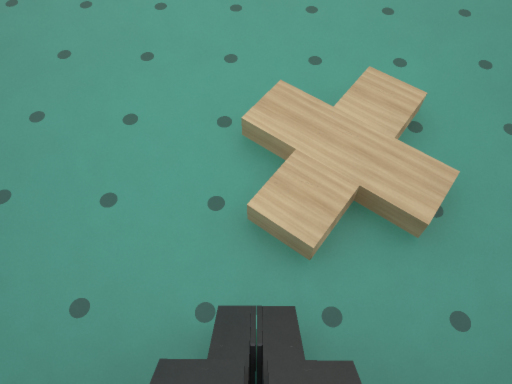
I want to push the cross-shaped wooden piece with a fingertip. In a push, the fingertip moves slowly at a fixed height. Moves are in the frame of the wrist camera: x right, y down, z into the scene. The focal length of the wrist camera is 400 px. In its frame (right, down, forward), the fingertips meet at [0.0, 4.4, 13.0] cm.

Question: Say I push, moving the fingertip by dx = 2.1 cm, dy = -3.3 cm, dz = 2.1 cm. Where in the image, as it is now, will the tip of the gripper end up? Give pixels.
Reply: [311, 219]

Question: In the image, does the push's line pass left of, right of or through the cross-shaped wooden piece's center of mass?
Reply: Through it

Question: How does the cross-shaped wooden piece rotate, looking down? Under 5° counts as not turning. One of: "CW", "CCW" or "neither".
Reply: neither

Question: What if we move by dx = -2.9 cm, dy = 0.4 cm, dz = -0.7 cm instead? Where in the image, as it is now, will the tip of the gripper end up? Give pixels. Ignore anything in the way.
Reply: [163, 346]

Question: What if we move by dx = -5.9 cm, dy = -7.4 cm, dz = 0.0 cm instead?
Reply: [74, 99]
